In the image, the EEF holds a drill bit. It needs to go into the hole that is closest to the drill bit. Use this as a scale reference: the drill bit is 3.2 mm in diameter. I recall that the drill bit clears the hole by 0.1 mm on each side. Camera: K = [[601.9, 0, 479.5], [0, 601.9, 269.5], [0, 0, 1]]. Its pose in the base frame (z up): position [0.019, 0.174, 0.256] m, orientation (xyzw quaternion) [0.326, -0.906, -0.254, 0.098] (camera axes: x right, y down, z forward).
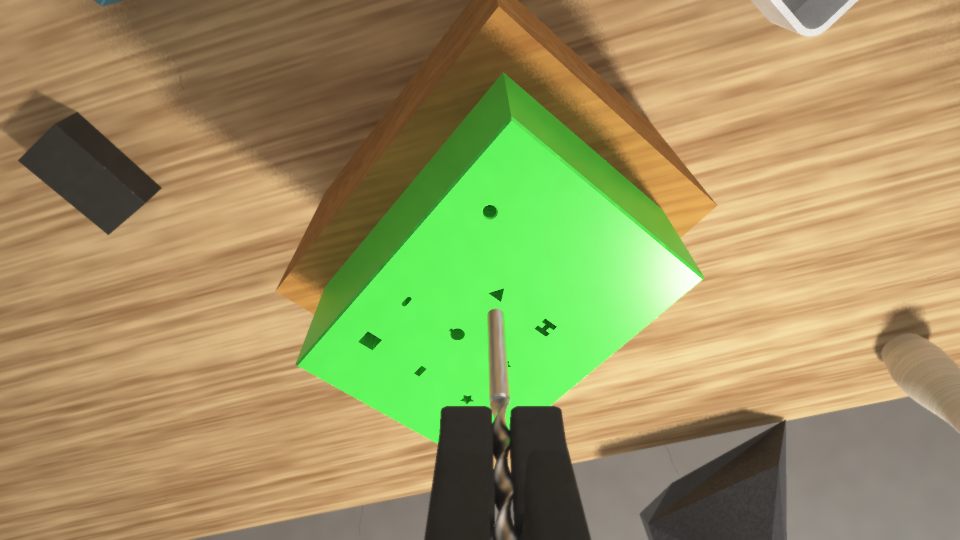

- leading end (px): [495, 314]
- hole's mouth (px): [489, 211]
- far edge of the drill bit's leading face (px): [496, 321]
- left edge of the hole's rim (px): [482, 212]
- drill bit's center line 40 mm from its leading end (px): [504, 499]
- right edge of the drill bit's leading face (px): [504, 314]
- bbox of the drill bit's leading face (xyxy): [487, 307, 504, 321]
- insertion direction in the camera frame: [-0.01, -0.52, 0.85]
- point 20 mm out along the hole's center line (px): [491, 252]
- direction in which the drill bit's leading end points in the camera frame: [-0.01, -0.52, 0.85]
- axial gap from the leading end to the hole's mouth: 42.7 mm
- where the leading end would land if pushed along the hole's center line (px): [489, 211]

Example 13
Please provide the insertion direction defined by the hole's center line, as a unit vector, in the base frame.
[0.00, 0.00, -1.00]

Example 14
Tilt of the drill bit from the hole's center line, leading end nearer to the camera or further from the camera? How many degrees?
0°

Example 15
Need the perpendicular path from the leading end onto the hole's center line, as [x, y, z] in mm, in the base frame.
[0.0, 0.0, 0.0]

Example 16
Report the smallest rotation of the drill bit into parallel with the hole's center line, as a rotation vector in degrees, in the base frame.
[0, 0, 0]

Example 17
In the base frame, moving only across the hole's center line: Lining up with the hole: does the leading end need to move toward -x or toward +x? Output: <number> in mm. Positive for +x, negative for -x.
0.0
